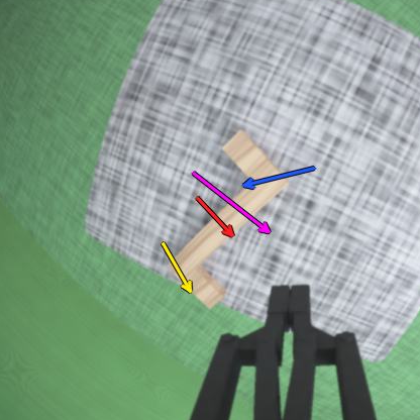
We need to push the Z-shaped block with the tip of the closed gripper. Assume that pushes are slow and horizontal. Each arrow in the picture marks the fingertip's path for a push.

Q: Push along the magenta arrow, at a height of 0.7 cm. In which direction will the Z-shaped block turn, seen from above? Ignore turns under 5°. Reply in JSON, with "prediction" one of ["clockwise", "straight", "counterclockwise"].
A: {"prediction": "clockwise"}
